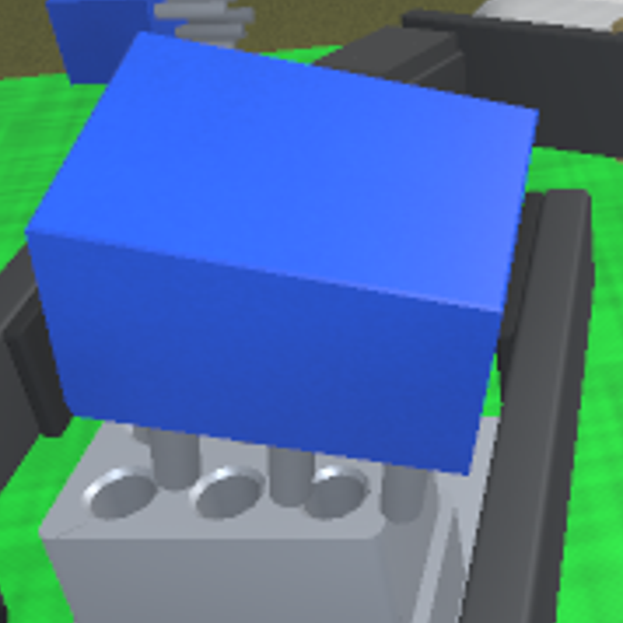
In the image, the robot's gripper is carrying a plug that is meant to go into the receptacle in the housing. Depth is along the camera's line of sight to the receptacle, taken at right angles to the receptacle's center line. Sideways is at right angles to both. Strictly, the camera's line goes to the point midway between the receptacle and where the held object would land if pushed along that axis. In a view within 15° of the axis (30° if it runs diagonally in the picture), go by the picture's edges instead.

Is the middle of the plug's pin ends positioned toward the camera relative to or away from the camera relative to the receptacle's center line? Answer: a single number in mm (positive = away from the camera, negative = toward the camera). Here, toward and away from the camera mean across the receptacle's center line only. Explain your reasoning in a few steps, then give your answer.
Tip at [305, 442], receptacle at [243, 455]
Gap along the axis ≈ 5.2 mm
Pushed straight in, it lands at [313, 475]
Its miss has a component of 39.1 px toward the camera
Scale that way ≈ 5.69 px/mm
Offset = 39.1 / 5.69 = 6.9 mm
Answer: -6.9
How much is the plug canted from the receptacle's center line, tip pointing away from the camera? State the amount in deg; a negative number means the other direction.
19
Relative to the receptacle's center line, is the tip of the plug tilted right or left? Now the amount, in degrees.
left, 6°
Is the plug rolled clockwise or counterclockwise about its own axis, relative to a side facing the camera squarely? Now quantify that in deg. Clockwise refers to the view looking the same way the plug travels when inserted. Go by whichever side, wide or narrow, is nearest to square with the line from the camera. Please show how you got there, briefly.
Across its tip, its midline runs from [180, 422] to [426, 460]
Square to the camera, that would run from [174, 447] to [428, 437]
So it's rolled about 13° clockwise
Answer: clockwise, 13°
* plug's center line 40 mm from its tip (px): [309, 203]
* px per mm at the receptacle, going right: 9.2
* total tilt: 20°
